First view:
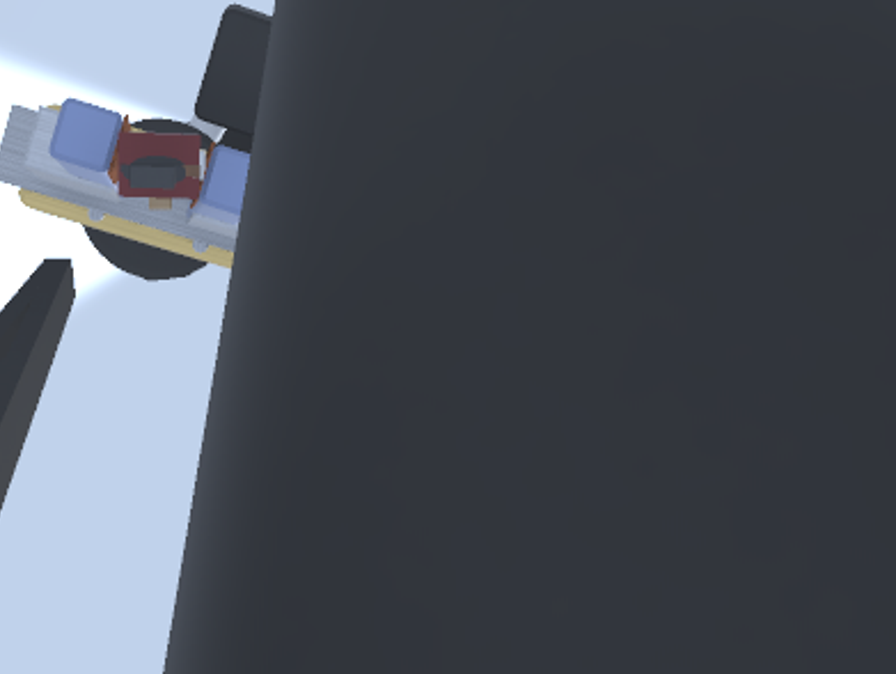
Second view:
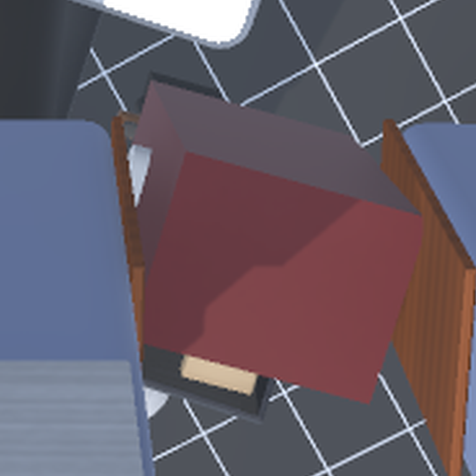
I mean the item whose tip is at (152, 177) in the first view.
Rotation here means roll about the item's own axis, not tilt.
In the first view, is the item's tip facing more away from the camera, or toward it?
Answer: Toward
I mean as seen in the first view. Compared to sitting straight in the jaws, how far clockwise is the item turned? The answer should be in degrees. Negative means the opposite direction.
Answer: -15.2
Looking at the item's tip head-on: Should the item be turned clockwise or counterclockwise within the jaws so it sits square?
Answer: Clockwise
